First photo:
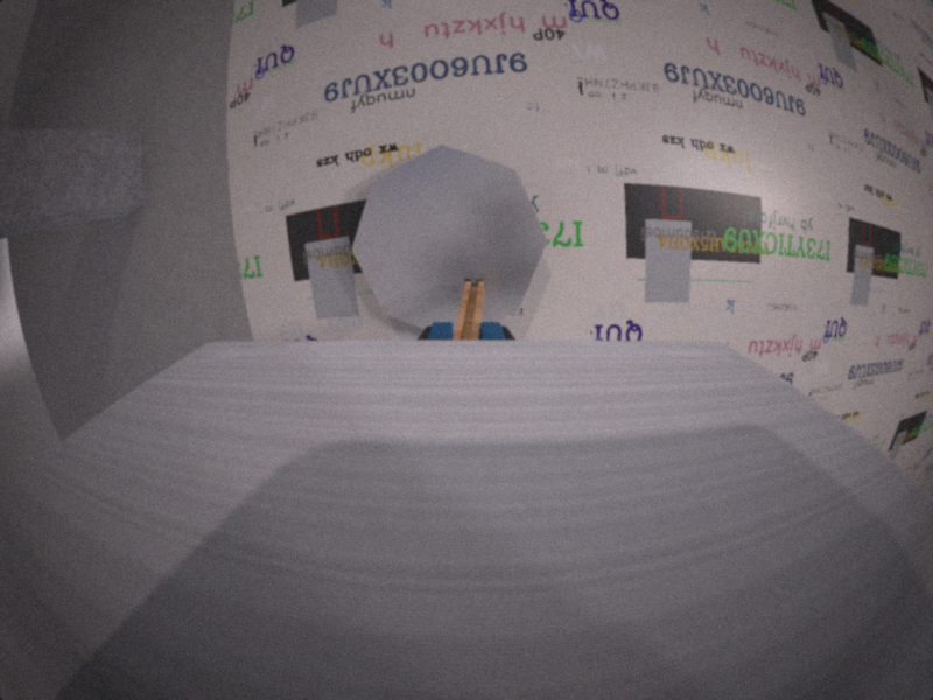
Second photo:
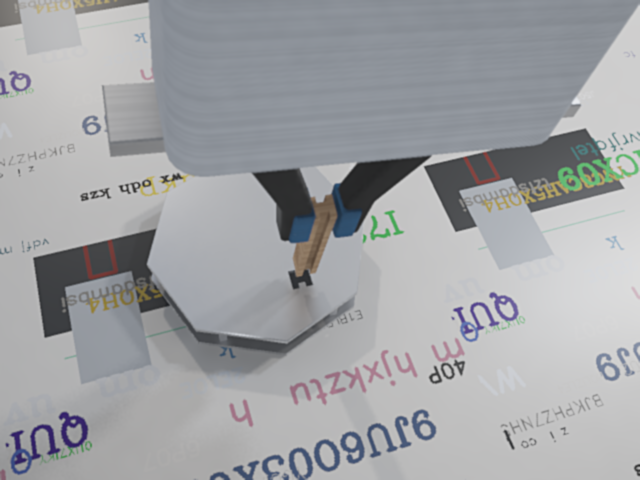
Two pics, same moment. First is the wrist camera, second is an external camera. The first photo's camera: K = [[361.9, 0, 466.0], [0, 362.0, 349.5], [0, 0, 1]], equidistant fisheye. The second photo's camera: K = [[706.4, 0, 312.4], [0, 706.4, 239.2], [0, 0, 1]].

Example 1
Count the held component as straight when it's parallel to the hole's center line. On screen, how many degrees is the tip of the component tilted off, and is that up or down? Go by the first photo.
9°, up
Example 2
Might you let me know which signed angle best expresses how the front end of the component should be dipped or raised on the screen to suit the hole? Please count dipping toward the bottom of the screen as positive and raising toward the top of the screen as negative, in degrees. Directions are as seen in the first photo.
+9°
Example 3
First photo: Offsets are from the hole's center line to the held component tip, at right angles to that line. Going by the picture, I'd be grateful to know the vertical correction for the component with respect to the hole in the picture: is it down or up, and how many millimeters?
Down, 1 mm
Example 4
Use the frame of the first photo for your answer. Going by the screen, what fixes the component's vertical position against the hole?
Bring it lower
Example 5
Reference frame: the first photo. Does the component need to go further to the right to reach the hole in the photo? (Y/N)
N
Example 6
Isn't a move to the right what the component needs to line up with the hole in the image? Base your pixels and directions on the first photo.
No
